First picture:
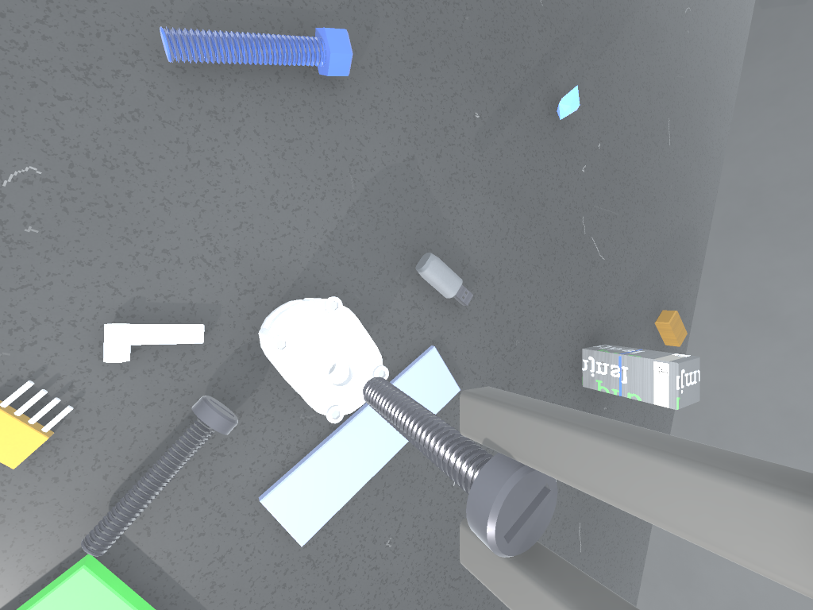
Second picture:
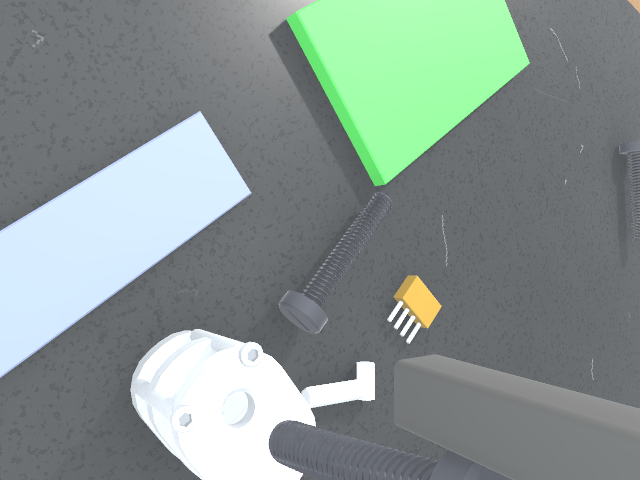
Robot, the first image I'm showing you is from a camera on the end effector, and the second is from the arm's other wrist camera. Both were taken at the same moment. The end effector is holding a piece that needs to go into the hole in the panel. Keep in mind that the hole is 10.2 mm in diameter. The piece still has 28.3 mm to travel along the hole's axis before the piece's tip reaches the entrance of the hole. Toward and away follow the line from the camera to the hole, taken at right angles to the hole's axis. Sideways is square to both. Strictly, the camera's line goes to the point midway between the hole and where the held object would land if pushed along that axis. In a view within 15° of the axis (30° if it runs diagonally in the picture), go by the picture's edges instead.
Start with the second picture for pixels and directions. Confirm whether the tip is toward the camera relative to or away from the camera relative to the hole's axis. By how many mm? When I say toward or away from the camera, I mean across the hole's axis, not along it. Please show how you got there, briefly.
The second picture: tip at (286, 441), hole at (240, 410)
The first picture: tip at (375, 390), hole at (342, 374)
Let g be the gap along the axis, d the offset away from the second picture's camera, and s the offset downward in the second picture
s ≈ 1.0 mm
In the second picture it looks 12.9 mm out along the axis: 0.5 g + 0.87 d - 0.01 s = 12.9
In the first picture it looks 12.2 mm out along the axis: 0.38 g - 0.92 d + 0.03 s = 12.2
Solving: g = 28.4 mm, d = -1.5 mm
So: Toward, 1.5 mm
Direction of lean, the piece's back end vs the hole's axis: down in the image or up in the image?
Up
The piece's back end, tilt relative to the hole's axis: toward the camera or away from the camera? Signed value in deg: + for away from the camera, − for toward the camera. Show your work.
If it were straight, the piece would be seen about 35° from end-on
It's seen about 29° from end-on
Its back end leans 35 - 29 = 6° toward the camera, so its tip points away from the camera
So: -6
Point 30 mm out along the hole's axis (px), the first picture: (372, 392)
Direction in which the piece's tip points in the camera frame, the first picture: [-0.52, -0.16, 0.84]
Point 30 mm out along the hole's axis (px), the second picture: (296, 442)
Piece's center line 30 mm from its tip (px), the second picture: (360, 467)
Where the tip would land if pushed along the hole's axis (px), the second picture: (234, 411)
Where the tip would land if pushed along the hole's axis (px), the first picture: (346, 373)
